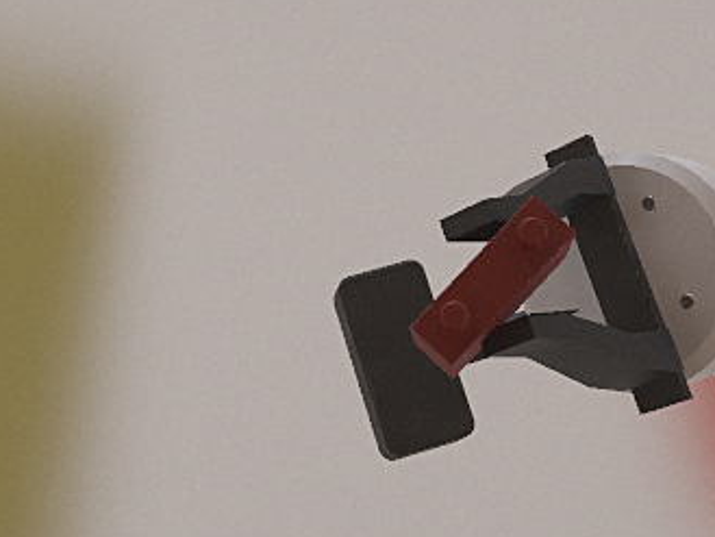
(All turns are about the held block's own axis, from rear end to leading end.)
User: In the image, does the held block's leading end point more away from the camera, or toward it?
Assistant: Toward
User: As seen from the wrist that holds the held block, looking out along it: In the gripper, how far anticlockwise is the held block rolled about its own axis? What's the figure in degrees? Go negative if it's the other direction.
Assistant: -29.3
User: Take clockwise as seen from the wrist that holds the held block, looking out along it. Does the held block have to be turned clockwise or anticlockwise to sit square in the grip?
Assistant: Anticlockwise
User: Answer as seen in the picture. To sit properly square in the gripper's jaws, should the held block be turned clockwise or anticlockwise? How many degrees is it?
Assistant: 29.3° clockwise
